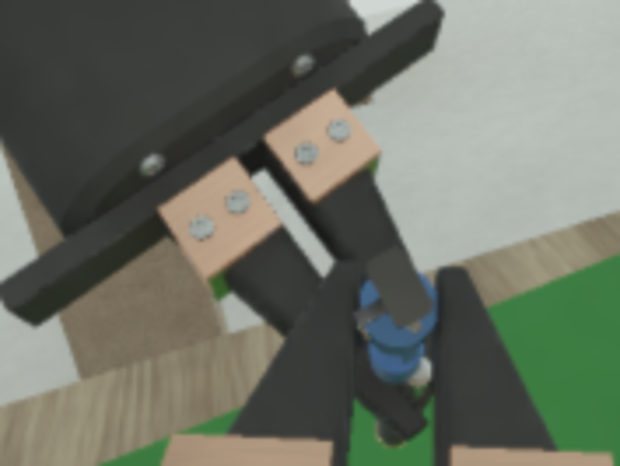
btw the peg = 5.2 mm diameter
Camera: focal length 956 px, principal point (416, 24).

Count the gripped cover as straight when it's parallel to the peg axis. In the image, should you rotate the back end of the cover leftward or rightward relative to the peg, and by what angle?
Rightward, 3°

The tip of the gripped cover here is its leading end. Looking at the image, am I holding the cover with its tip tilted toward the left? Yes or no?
No

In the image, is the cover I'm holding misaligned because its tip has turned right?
Yes

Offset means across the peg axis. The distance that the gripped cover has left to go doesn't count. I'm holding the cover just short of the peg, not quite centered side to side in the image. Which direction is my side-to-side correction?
Rightward.

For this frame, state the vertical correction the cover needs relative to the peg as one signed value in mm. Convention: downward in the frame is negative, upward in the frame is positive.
-2 mm

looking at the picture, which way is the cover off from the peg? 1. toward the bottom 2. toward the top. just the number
2
